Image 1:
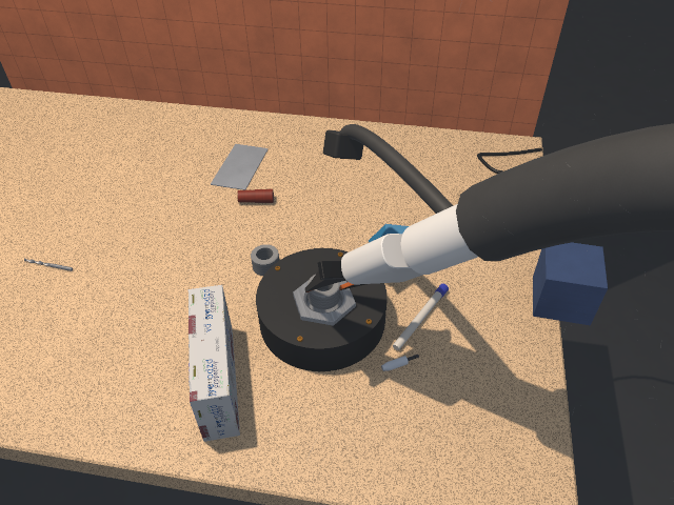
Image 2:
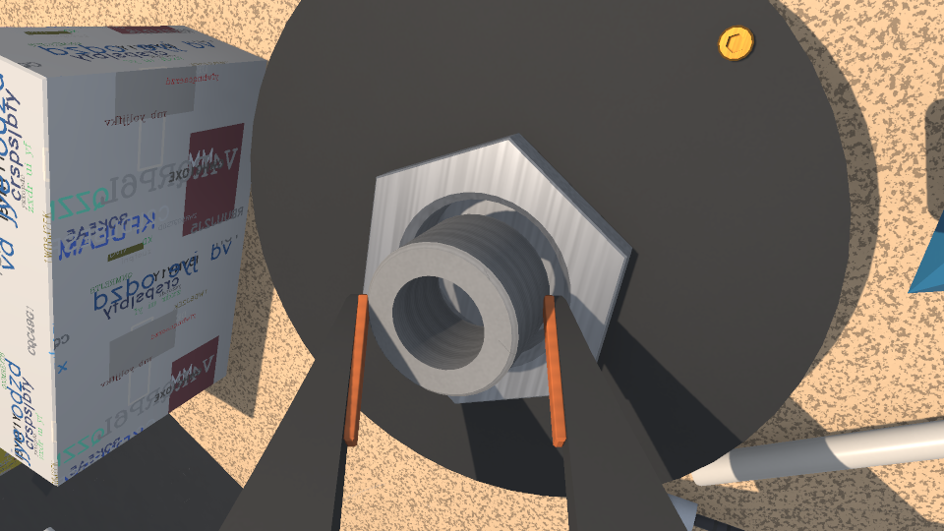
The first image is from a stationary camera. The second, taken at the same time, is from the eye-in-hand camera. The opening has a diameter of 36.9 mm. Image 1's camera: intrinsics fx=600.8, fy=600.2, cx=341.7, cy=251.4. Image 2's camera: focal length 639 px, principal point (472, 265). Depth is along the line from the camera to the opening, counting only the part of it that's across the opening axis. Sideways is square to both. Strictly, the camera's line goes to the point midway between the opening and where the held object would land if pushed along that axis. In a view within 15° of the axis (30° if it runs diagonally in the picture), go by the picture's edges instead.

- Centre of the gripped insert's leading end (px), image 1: (324, 297)
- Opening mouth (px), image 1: (324, 297)
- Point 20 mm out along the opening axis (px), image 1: (323, 284)
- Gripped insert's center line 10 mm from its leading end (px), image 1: (323, 290)
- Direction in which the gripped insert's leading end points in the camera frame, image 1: [0.00, 0.70, 0.72]
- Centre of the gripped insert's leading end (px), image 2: (478, 285)
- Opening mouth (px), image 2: (479, 284)
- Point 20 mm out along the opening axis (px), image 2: (438, 321)
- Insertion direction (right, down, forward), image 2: [0.39, -0.33, 0.86]
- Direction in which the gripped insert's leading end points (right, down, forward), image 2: [0.39, -0.33, 0.86]
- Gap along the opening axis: 0.2 mm
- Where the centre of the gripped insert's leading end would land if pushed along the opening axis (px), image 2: (479, 285)
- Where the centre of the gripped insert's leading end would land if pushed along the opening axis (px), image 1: (324, 297)

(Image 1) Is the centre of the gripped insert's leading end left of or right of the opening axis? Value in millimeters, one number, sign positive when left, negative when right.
-0.1

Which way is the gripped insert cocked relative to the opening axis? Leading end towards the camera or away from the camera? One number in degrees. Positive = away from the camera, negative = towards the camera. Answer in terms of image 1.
0

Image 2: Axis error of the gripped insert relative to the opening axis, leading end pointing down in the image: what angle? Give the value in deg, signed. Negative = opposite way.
0
